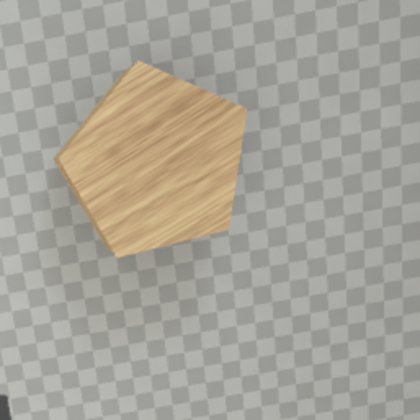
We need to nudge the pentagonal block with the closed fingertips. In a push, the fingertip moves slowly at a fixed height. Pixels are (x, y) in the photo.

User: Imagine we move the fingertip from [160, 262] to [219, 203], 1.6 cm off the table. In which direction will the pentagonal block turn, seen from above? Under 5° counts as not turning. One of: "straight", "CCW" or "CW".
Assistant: CCW
